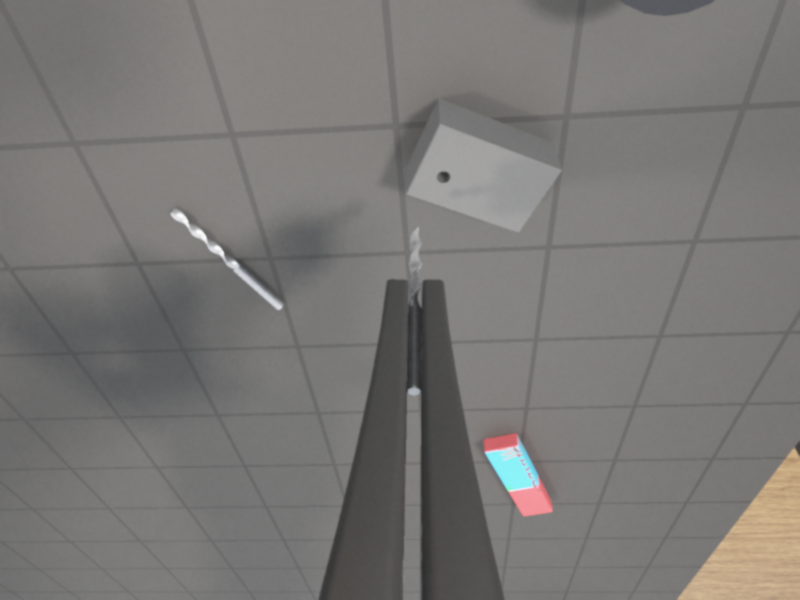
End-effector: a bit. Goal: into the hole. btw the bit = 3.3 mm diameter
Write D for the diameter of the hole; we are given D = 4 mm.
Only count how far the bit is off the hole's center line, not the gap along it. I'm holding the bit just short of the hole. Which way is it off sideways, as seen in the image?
Left.
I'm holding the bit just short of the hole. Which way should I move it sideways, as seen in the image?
Right.
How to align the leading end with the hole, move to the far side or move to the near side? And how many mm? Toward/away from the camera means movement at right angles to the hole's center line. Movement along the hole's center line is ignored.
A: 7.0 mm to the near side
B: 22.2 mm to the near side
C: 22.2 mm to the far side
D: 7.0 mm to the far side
A
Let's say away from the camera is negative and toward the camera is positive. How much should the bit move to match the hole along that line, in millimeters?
+7.0 mm
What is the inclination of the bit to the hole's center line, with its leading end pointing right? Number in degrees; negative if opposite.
0
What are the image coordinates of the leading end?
x=415, y=231
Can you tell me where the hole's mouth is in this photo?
x=443, y=177
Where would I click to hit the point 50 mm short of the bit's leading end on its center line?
x=414, y=377
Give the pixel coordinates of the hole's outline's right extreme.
x=450, y=177
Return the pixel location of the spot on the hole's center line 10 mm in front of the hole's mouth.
x=444, y=198
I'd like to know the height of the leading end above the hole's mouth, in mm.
15.3 mm
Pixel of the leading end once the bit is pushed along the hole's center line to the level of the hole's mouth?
x=416, y=198
